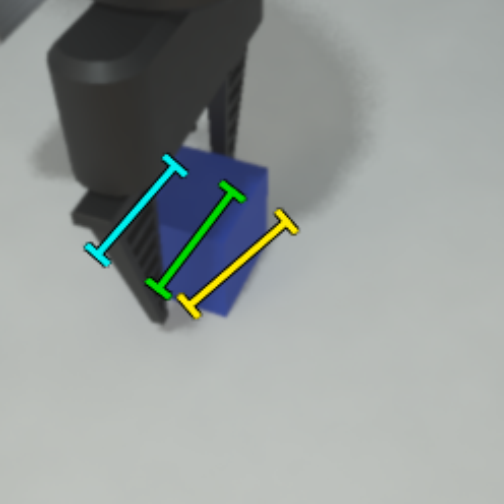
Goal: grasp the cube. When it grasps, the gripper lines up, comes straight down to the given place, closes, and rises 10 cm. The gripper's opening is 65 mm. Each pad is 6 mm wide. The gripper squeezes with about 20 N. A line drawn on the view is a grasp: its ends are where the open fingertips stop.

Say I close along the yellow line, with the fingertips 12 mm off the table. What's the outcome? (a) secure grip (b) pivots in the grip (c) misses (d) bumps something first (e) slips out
e
